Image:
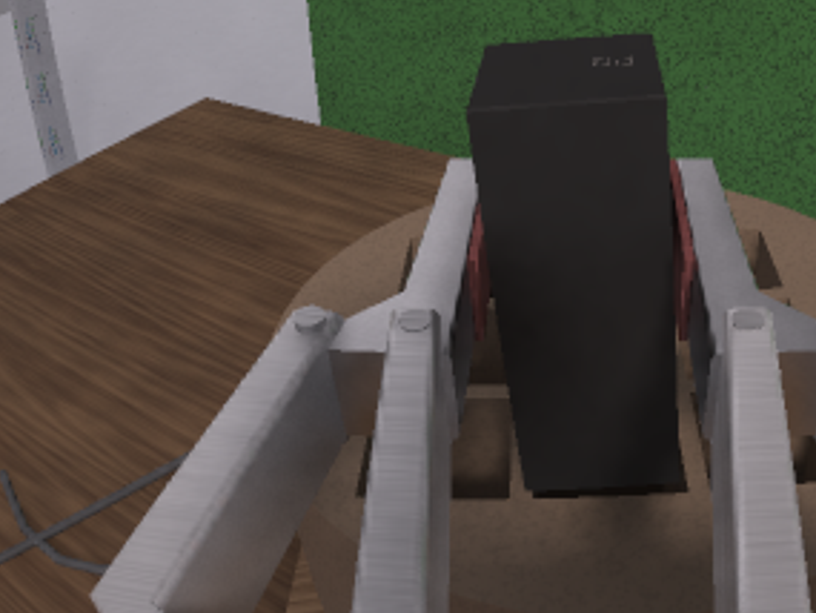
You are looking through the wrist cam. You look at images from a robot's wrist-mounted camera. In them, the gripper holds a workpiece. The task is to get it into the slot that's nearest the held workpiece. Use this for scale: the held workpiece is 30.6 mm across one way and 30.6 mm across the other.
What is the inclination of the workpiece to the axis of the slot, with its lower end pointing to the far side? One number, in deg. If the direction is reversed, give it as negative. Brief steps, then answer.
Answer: Lower end at [601, 437]
50 mm back along its center line: [582, 237]
If it were straight, that would be at [603, 236]
The difference has a component of 0.0 px to the near side
At about 2.84 px/mm, that's 0.0 / 2.84 = 0.0 mm
Its upper end leans asin(0.0 / 50) = 0° that way
Answer: 0
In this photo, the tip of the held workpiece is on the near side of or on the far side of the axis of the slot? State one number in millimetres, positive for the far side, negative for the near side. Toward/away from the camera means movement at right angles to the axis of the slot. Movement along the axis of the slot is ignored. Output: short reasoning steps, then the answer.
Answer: Lower end at [601, 437], slot at [605, 443]
Gap along the axis ≈ 4.4 mm
Pushed straight in, it lands at [600, 452]
Its miss has a component of 8.8 px to the near side
Scale that way ≈ 3.18 px/mm
Offset = 8.8 / 3.18 = 2.8 mm
Answer: -2.8
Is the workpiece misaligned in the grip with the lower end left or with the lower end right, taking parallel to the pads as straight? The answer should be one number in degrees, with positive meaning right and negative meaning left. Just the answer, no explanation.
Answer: 5
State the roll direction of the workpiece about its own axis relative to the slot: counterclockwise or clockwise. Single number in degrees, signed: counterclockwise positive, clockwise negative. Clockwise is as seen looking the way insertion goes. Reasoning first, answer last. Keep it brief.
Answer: Across its lower end, its midline runs from [531, 441] to [671, 432]
Matched to the slot, that would run from [531, 443] to [670, 430]
So it's rolled about 2° clockwise
Answer: -2
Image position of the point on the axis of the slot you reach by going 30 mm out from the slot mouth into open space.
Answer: [607, 334]
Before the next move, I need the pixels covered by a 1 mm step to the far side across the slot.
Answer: 3.2
